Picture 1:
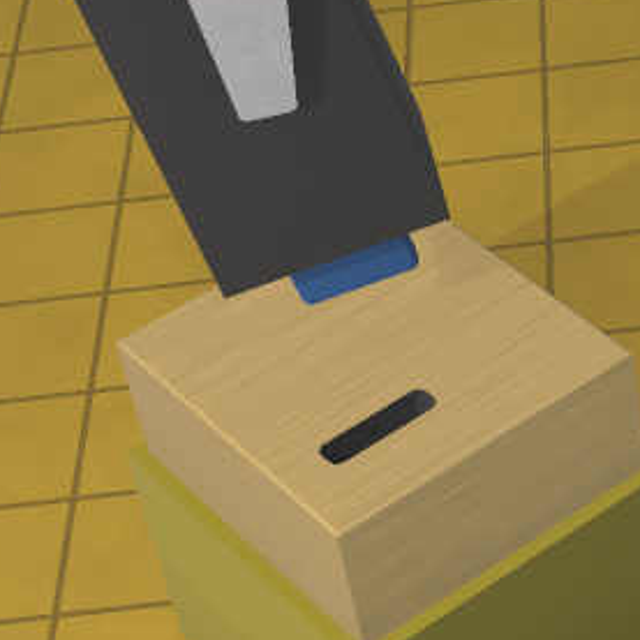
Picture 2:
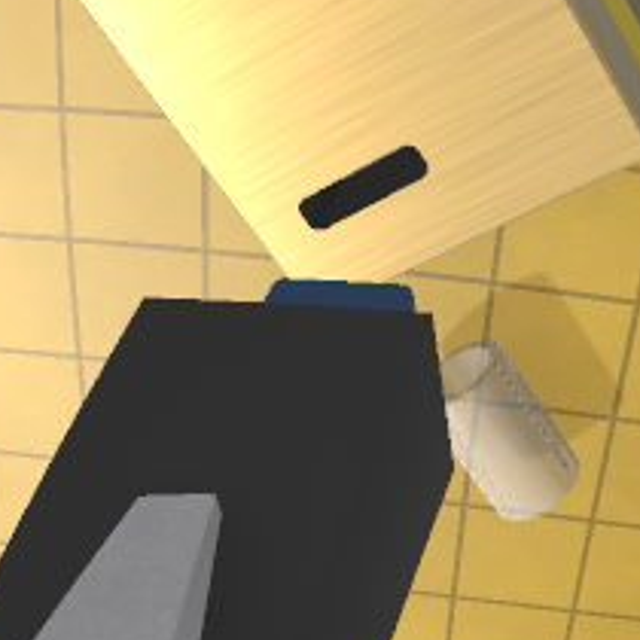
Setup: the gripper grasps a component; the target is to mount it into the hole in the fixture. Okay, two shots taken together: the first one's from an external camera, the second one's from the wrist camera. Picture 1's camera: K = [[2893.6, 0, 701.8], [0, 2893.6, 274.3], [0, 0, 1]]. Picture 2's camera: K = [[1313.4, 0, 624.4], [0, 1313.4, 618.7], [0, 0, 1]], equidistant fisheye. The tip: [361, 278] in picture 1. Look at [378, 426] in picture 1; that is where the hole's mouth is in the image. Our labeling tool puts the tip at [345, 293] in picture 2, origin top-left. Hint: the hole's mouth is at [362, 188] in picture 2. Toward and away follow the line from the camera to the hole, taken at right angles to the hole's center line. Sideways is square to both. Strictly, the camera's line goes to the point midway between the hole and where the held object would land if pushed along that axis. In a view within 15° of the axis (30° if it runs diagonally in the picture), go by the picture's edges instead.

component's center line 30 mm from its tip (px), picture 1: [294, 141]
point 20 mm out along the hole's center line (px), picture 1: [355, 329]
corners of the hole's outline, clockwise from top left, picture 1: [314, 449], [419, 385], [441, 403], [335, 467]
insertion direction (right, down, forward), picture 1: [0.10, 0.77, 0.63]
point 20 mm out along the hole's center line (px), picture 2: [338, 257]
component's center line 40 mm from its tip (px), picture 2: [231, 534]
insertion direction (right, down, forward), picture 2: [-0.01, -0.71, 0.71]
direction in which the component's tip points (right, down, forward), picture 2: [0.15, -0.78, 0.61]
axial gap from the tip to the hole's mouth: 29.3 mm
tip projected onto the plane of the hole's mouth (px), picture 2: [379, 187]
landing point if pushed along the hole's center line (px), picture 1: [393, 422]

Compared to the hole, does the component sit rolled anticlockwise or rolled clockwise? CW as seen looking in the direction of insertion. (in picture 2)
clockwise

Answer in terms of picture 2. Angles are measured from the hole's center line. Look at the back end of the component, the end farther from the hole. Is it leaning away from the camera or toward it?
Away

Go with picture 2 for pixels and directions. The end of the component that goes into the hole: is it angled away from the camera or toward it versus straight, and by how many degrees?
Toward the camera, 10°

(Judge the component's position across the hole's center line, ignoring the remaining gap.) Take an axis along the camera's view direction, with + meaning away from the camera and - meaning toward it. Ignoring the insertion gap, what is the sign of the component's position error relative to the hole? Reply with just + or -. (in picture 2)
-

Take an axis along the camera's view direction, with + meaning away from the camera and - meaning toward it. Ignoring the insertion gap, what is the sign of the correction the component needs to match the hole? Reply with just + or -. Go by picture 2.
+

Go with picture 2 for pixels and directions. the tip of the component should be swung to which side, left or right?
left

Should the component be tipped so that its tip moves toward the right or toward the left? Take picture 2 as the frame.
Its tip should move toward the left.
